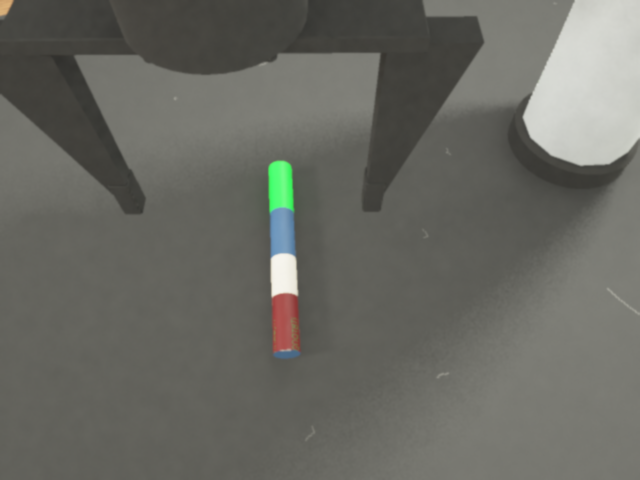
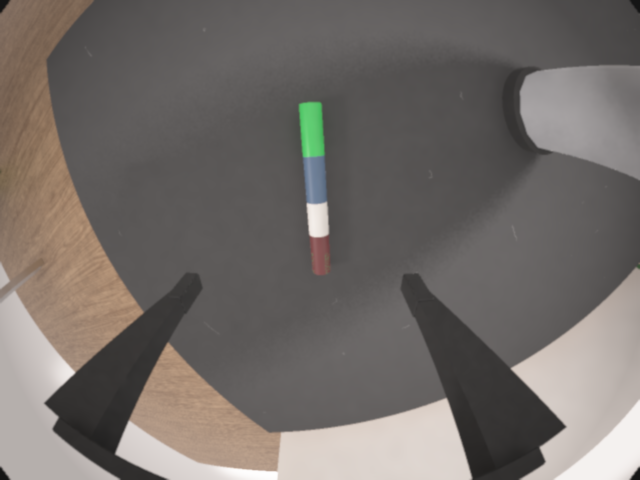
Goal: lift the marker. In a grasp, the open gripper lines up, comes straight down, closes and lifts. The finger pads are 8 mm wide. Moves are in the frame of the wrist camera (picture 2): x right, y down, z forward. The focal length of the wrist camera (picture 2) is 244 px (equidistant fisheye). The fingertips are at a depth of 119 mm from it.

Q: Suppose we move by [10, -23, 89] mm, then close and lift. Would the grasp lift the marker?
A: Yes.

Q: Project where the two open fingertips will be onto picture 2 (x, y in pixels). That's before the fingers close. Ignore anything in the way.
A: [258, 238] and [379, 238]
